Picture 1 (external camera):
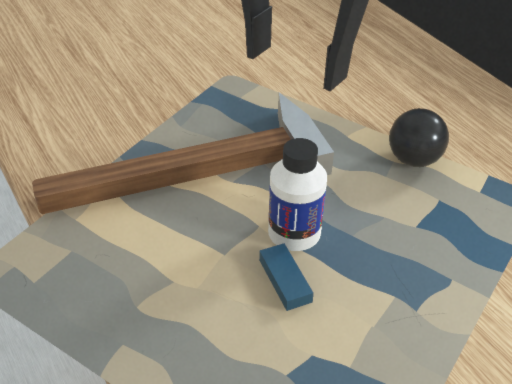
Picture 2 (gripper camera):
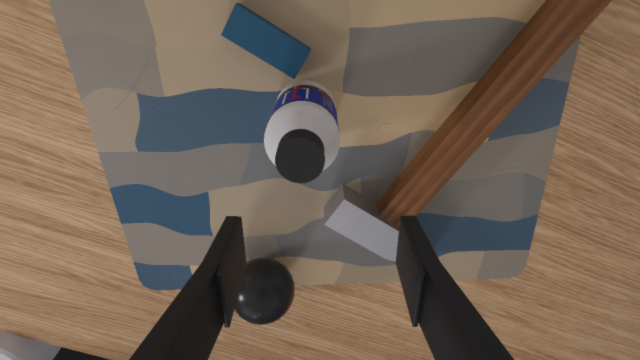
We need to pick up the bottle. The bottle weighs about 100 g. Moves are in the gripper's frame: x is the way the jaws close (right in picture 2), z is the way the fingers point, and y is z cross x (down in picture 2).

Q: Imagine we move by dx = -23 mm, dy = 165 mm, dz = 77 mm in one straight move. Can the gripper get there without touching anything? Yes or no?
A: Yes

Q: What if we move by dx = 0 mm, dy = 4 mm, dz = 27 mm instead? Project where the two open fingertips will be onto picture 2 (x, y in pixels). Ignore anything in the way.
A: [255, 214] and [386, 213]

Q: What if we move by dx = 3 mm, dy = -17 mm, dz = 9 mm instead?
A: [252, 193] and [405, 193]

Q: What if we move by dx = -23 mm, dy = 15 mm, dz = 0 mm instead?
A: [192, 270] and [339, 269]

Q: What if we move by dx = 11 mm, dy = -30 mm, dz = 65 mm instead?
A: [282, 117] and [402, 117]

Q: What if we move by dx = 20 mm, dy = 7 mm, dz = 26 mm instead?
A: [298, 219] and [429, 219]

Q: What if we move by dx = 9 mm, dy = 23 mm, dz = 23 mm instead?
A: [274, 251] and [403, 251]

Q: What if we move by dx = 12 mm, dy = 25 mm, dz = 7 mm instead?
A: [278, 277] and [416, 277]
